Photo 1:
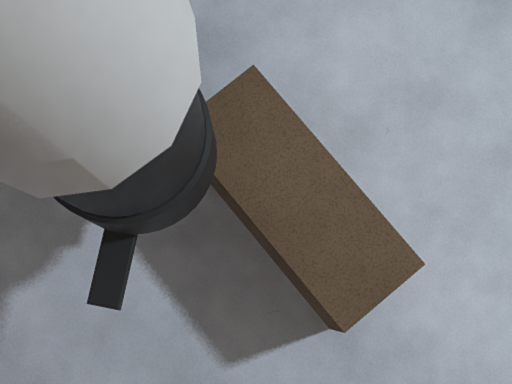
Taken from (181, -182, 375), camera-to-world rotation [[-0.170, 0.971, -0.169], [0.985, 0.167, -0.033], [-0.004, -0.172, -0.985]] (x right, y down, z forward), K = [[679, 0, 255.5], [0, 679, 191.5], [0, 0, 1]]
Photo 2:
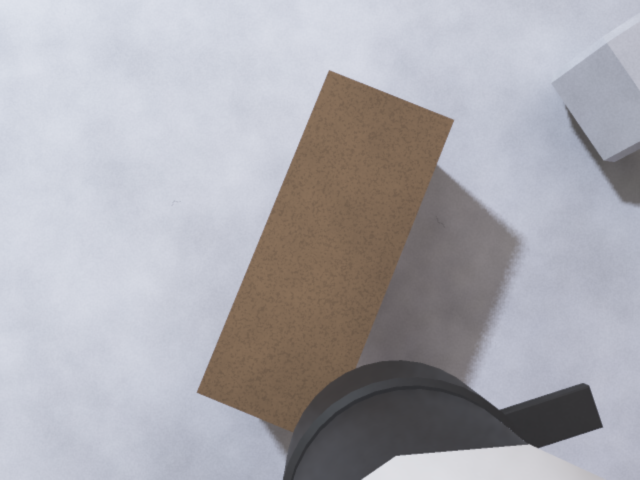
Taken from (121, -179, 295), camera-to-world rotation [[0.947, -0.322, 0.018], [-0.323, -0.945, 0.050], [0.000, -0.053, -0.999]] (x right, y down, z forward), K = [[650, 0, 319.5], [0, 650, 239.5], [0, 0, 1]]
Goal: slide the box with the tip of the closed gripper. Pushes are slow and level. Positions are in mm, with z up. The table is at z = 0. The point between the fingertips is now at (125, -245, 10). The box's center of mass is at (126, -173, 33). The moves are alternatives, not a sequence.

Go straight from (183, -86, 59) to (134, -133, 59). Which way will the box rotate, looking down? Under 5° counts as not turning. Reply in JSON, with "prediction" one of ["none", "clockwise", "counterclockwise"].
{"prediction": "counterclockwise"}

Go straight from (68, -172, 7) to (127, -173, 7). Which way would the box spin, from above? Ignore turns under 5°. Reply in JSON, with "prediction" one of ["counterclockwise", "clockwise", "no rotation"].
{"prediction": "counterclockwise"}

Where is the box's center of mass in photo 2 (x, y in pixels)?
(326, 257)
